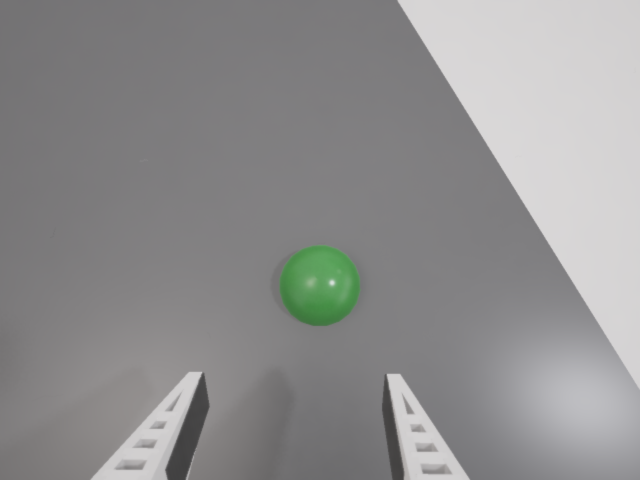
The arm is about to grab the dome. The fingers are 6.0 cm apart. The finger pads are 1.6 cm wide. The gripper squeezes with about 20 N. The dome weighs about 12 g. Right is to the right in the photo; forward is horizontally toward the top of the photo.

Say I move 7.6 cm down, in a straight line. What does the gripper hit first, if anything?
The table
